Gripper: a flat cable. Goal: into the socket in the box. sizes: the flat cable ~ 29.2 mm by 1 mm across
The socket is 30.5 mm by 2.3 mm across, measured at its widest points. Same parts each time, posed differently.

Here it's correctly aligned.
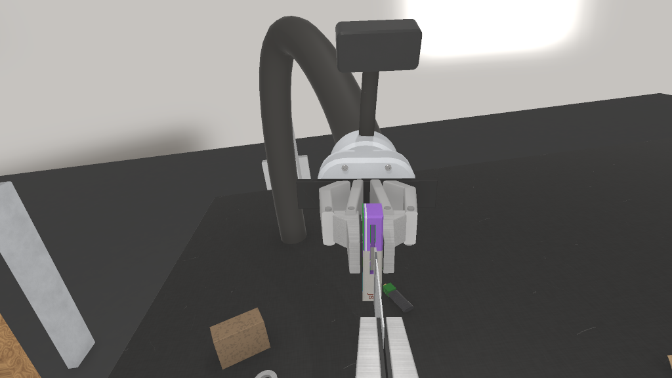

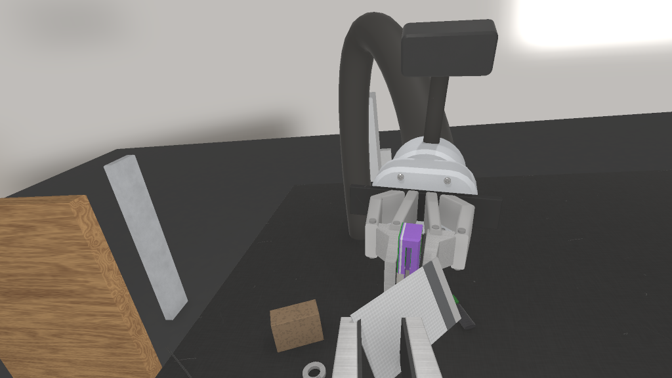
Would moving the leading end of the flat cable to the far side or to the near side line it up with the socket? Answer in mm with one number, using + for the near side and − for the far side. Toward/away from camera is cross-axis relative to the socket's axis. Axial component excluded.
-7
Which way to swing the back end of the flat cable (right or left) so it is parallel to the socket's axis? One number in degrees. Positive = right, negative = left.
+34
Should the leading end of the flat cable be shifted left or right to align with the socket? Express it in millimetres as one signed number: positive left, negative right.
+19
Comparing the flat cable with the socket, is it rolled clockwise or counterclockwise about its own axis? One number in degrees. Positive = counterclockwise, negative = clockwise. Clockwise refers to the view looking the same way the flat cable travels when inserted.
+30
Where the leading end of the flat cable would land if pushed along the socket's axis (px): (448, 268)

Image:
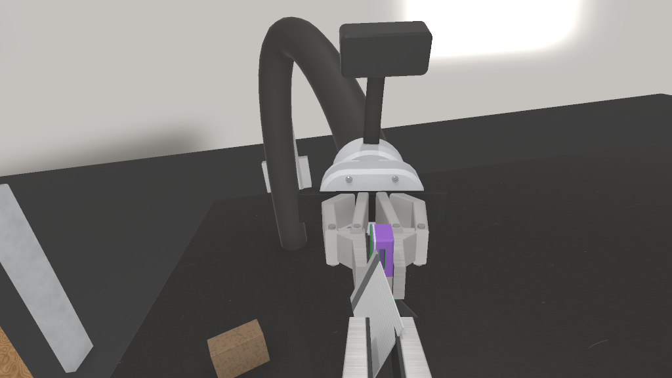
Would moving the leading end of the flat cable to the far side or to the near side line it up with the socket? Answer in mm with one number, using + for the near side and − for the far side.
-3
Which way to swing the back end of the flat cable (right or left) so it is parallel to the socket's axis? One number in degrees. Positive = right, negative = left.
-7
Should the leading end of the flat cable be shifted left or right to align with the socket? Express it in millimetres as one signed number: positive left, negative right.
-9
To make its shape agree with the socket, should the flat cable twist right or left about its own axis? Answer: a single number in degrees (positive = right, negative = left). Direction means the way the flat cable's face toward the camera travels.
-24
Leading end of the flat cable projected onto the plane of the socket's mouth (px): (363, 273)

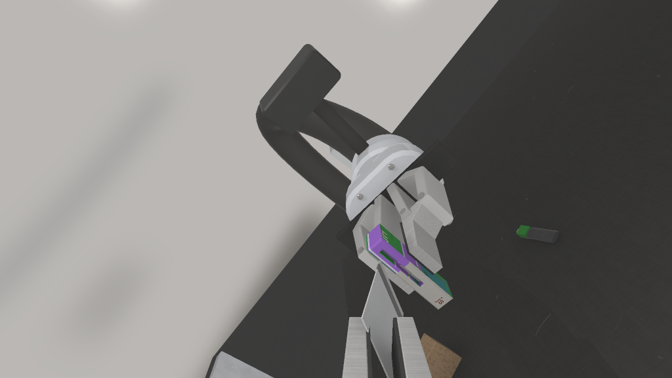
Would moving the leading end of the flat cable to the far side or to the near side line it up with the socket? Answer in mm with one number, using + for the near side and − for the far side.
0
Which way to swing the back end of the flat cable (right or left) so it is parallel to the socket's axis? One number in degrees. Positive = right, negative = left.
+9
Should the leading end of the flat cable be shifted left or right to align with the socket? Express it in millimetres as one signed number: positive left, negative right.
-7
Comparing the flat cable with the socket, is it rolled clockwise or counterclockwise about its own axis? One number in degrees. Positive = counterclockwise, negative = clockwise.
-22
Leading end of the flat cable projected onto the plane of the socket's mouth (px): (388, 270)

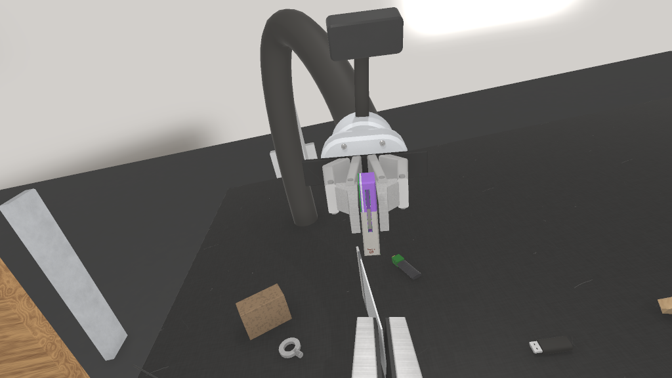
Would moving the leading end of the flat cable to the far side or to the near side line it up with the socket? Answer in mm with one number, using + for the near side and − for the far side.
-1
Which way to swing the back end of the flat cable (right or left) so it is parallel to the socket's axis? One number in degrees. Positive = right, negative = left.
-9
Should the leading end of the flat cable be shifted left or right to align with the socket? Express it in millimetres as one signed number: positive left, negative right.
-7
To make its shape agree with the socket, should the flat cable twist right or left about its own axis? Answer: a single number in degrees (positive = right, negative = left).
+2
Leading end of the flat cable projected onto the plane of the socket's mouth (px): (358, 210)

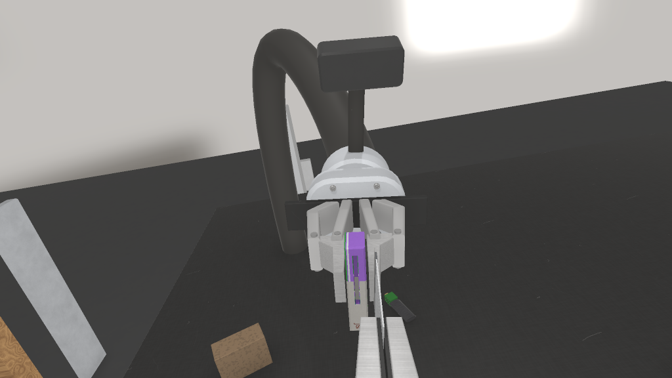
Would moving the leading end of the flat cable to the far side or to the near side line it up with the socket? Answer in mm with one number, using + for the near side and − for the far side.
-12
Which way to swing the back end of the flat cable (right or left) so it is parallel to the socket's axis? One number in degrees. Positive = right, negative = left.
0
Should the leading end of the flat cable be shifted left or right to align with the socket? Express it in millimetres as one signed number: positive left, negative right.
+9
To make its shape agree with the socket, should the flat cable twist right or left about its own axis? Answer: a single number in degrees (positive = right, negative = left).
-2
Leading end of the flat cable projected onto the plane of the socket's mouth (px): (373, 260)
